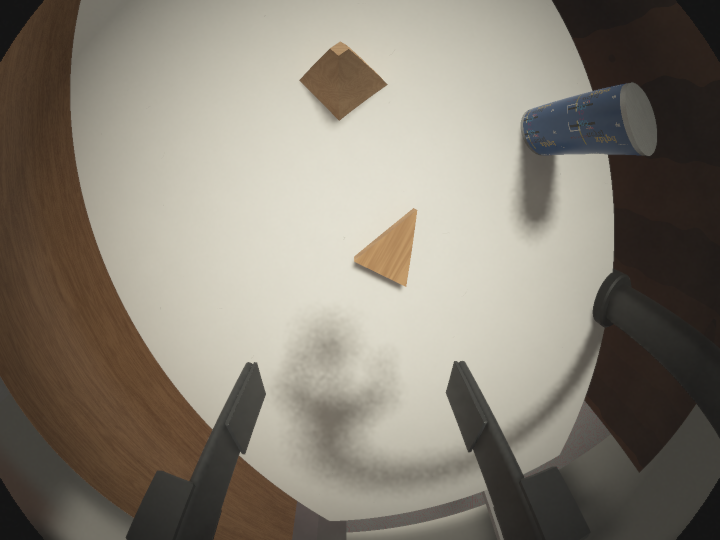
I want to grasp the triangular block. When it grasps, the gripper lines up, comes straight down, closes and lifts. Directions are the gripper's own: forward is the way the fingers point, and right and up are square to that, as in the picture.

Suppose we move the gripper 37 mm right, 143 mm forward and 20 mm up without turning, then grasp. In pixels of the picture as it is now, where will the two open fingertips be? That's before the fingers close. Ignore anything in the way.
(346, 253) and (439, 253)

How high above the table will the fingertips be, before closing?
6 mm

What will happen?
It's held firmly, and lifts cleanly.
